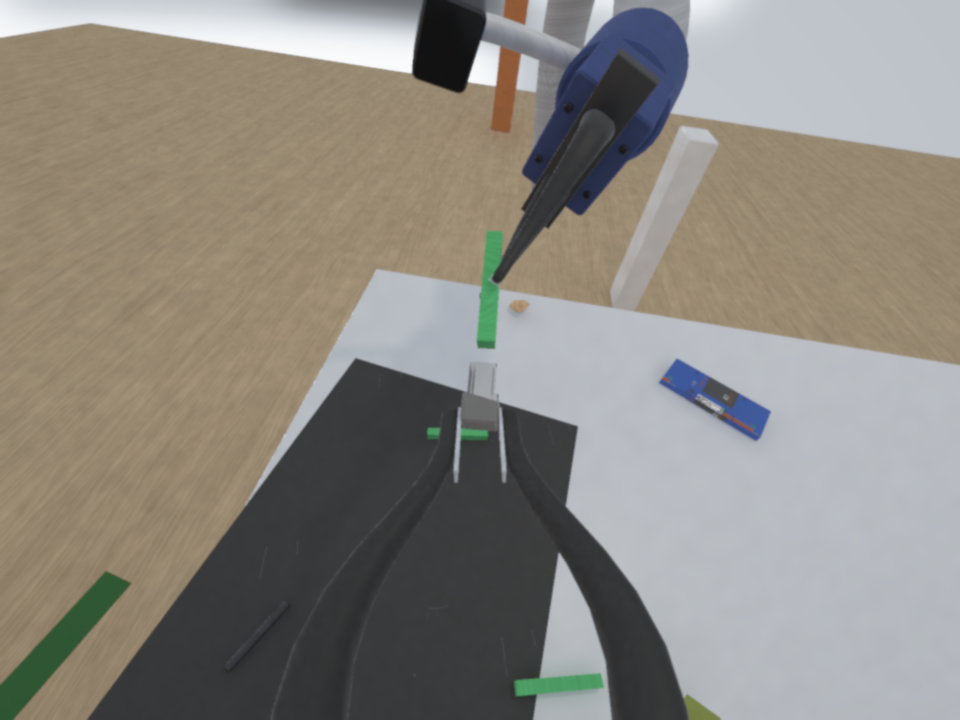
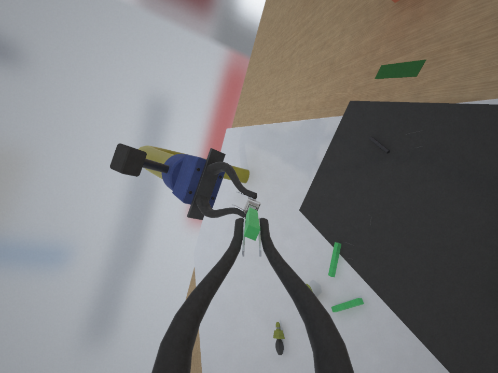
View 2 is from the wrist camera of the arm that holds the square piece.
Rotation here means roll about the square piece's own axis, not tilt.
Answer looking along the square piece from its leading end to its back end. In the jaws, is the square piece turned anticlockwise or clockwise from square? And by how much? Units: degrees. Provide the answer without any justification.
anticlockwise, 23°
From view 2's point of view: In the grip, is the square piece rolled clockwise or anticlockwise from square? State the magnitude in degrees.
clockwise, 23°
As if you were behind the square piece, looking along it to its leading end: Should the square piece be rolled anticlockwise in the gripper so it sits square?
yes
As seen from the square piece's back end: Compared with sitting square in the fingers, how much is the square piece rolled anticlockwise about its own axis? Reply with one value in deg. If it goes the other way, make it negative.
-23
